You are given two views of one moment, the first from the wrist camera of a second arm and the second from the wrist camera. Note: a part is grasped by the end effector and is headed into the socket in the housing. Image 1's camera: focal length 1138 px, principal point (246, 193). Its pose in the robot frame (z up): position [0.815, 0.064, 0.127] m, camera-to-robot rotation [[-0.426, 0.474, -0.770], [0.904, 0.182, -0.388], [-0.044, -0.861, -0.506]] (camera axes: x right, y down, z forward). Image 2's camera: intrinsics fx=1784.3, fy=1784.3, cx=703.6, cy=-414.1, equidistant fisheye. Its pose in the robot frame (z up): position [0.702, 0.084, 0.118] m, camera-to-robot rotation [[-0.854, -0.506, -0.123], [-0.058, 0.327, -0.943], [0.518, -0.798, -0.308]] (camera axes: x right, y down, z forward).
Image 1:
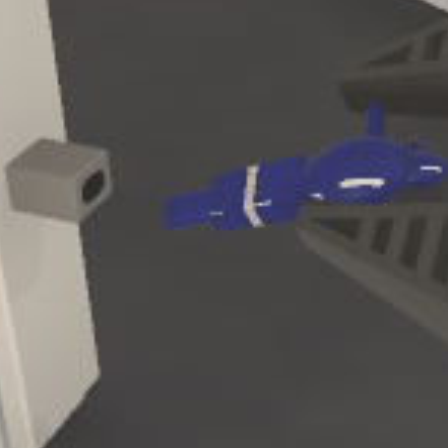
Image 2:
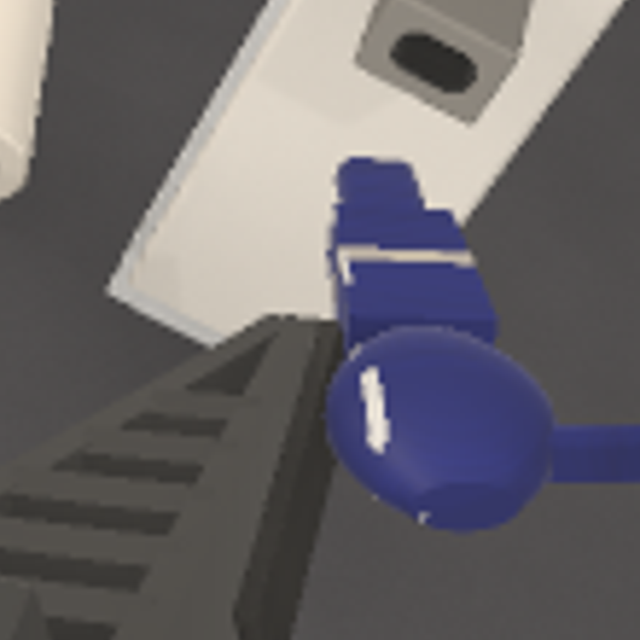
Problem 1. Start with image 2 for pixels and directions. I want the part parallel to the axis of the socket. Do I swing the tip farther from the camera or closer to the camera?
closer
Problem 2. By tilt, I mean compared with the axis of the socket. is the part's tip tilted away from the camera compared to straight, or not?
yes
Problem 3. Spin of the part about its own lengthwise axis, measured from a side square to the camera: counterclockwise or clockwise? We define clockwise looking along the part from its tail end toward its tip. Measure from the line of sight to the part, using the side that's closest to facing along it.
clockwise
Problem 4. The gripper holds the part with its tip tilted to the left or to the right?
The tip is tilted to the left.
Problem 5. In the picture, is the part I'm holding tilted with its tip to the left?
Yes
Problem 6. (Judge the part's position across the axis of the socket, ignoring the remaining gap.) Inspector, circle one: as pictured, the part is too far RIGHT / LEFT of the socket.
Left
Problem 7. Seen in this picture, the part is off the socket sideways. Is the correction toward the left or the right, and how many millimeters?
Toward the right, 2 mm
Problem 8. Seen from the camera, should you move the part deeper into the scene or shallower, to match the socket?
Shallower
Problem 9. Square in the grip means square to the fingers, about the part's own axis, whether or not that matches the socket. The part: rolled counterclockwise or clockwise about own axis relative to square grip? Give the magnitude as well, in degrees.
clockwise, 11 degrees
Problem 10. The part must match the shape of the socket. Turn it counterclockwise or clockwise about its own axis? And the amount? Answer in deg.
clockwise, 20 degrees
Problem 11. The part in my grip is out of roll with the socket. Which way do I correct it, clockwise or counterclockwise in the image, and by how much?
Clockwise, by 20°.
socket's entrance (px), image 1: (93, 186)
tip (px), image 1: (169, 213)
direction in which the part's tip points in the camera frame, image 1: [-0.92, 0.19, 0.35]
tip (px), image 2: (375, 177)
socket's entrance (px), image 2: (434, 63)
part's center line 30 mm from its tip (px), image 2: (440, 421)
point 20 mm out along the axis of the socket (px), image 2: (385, 226)
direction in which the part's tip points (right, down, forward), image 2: [-0.29, -0.17, 0.94]
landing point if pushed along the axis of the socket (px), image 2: (410, 65)
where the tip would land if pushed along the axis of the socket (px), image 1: (89, 197)
